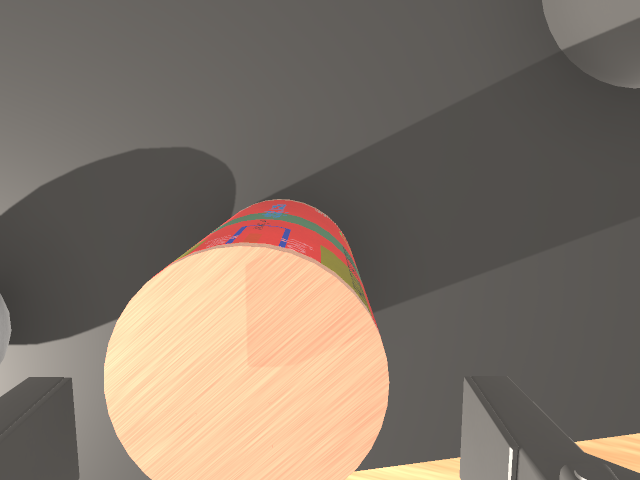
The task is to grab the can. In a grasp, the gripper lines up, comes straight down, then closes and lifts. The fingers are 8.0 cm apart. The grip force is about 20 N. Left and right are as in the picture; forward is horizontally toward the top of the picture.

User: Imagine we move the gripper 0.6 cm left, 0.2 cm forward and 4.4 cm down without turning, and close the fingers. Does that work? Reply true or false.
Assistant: true

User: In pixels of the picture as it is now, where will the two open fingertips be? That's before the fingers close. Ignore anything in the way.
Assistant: [120, 345] and [399, 345]

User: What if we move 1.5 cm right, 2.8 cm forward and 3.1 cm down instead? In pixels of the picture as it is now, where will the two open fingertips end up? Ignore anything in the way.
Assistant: [178, 264] and [491, 263]
